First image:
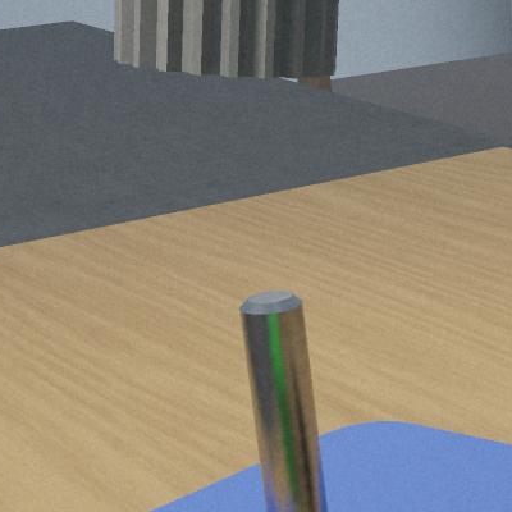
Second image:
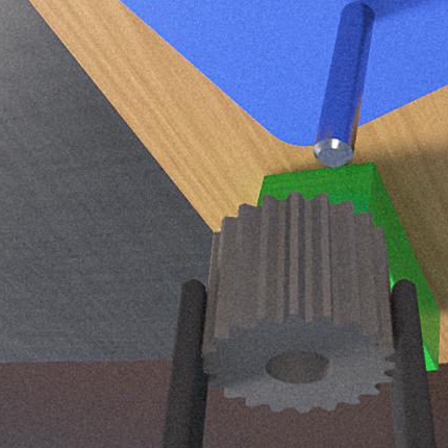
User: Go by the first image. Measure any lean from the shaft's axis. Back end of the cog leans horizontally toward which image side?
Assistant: Right
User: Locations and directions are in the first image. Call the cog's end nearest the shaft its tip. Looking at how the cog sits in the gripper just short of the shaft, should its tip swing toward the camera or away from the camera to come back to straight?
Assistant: Its tip should swing 2° away from the camera.
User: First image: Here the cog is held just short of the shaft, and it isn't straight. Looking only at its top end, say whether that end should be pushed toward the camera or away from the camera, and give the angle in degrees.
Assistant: Toward the camera, 2°
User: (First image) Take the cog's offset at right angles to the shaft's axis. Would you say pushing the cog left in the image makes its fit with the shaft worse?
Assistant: Yes
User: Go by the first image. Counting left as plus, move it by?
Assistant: -2.0 mm
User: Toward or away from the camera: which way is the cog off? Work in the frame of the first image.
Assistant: Away from the camera
